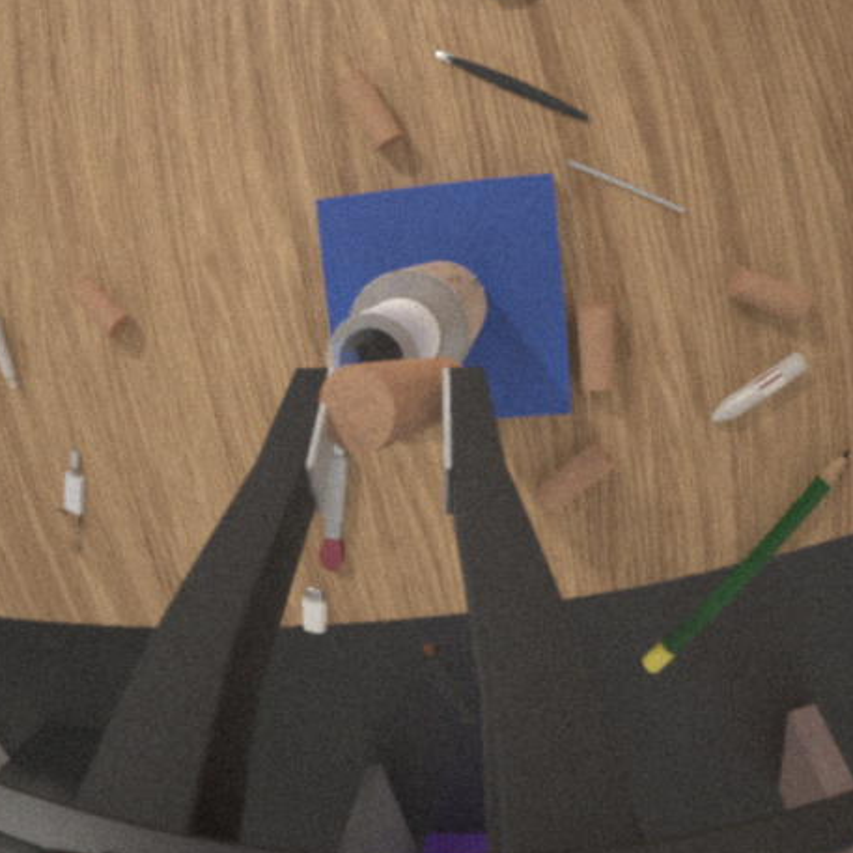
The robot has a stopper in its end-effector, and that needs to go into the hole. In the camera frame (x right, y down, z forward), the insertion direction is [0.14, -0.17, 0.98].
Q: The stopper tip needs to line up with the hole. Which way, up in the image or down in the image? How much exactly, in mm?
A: up, 5 mm
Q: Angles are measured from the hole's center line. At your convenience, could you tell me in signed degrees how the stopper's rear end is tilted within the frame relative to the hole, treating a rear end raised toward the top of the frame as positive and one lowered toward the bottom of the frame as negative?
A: +6°
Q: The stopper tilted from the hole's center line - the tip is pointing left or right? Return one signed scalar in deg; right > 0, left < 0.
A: 18
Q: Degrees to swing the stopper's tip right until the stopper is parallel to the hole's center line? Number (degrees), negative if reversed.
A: -18
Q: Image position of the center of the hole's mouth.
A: [371, 360]
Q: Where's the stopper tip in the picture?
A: [443, 387]
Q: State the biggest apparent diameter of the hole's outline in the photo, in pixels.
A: 67 px
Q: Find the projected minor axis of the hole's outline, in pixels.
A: 63 px
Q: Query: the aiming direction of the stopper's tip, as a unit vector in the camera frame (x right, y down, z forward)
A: [0.44, -0.06, 0.90]
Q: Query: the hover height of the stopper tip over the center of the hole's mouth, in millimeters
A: 4 mm
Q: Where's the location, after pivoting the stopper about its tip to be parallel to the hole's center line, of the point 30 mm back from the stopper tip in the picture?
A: [419, 428]
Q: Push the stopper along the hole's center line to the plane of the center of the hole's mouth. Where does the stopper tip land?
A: [445, 383]
